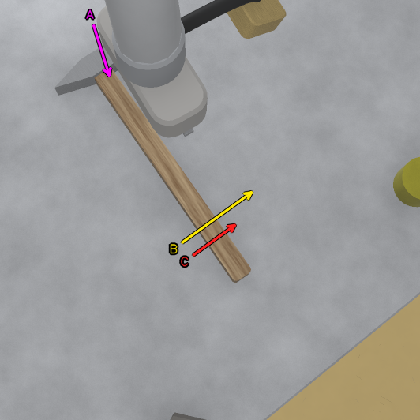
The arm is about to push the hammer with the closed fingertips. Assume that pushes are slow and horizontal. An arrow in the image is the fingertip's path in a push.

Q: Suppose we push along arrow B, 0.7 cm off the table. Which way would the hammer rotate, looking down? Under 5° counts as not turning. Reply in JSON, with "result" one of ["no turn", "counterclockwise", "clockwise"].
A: {"result": "counterclockwise"}
